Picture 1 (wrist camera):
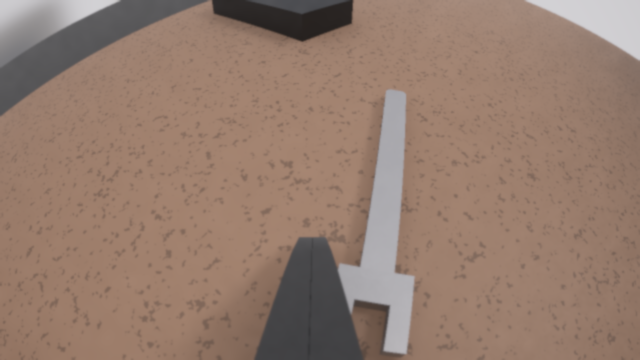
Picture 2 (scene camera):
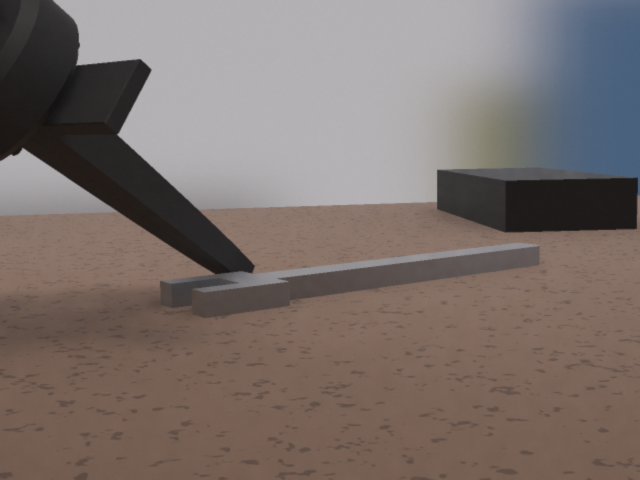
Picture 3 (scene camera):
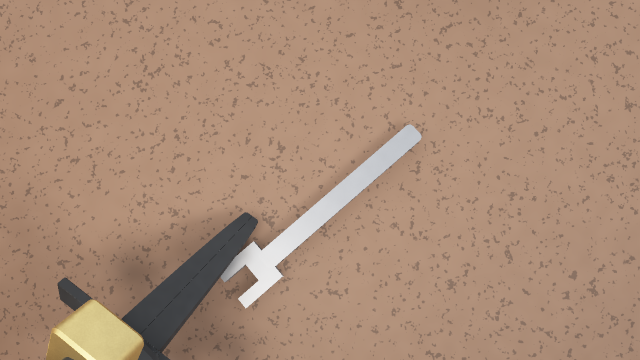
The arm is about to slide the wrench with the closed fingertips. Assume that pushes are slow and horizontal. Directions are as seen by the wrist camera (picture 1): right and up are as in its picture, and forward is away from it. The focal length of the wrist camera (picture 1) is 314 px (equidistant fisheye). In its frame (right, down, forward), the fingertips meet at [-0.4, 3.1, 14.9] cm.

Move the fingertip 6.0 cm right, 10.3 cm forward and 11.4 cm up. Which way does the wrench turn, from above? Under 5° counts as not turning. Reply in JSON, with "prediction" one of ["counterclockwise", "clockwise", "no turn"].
{"prediction": "no turn"}

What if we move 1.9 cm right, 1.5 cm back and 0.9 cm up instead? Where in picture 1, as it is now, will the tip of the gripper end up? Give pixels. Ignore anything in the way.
[355, 230]

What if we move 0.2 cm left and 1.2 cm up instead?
[308, 219]
